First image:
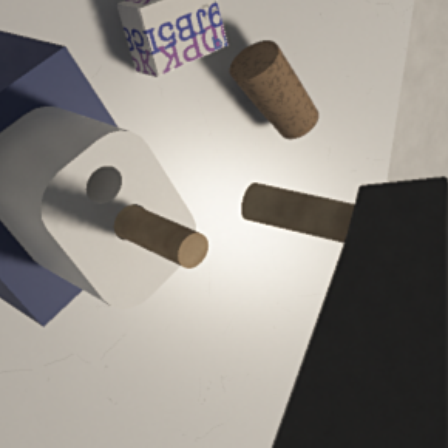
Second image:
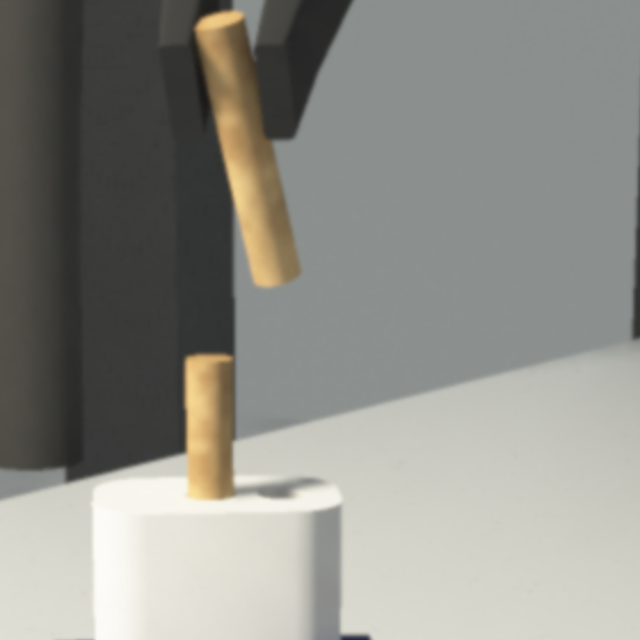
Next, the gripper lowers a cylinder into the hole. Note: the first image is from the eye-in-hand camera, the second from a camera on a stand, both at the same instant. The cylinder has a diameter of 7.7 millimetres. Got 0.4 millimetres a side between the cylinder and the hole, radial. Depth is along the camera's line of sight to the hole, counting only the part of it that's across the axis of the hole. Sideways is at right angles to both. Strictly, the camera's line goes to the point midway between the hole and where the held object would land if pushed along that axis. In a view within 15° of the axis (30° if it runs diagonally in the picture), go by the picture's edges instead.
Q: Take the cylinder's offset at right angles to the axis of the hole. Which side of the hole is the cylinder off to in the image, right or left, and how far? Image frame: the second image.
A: Left, 0.8 mm

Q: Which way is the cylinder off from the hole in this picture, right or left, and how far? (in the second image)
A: Left, 0.8 mm

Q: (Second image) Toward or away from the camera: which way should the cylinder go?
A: Away from the camera

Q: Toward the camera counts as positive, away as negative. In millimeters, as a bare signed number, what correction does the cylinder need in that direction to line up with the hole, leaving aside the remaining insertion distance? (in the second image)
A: -9.7

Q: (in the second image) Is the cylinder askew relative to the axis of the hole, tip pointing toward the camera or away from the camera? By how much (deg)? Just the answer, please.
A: away, 16.9 degrees

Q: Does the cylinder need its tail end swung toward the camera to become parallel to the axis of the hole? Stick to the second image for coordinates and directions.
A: no

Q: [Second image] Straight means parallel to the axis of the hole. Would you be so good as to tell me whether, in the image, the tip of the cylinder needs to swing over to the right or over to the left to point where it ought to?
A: It needs to swing 12.0° over to the left.

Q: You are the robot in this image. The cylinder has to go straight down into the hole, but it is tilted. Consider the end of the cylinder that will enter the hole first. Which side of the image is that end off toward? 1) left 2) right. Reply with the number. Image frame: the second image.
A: 2
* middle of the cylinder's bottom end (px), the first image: (250, 201)
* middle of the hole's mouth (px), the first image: (104, 184)
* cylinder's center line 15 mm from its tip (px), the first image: (319, 216)
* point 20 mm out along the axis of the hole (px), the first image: (158, 207)
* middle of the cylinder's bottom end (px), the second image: (277, 276)
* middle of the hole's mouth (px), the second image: (282, 494)
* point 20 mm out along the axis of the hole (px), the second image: (282, 376)
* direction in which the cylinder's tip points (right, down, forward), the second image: [0.21, 0.86, 0.47]
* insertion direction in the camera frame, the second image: [0.00, 0.98, 0.20]
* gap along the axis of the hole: 37.8 mm
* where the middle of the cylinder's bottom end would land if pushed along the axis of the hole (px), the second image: (277, 507)
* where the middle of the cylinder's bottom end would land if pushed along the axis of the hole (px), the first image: (141, 161)
